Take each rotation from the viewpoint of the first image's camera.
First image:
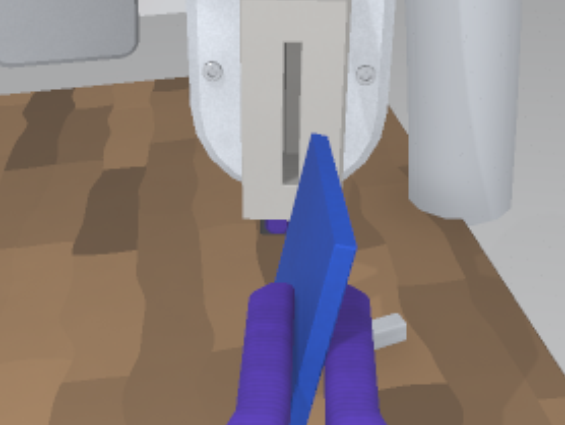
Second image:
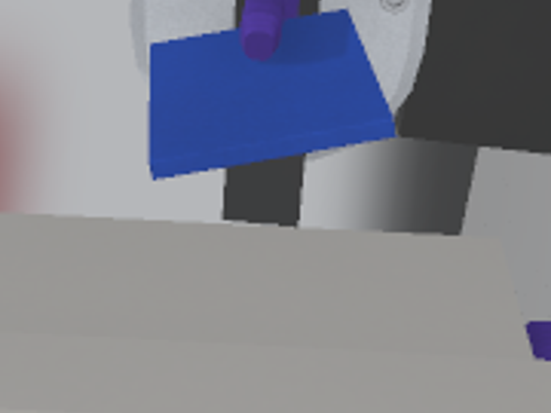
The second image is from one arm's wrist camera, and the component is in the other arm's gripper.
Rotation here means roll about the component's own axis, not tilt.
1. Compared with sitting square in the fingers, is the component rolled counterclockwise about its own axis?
no
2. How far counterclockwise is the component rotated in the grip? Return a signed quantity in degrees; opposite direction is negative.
-13
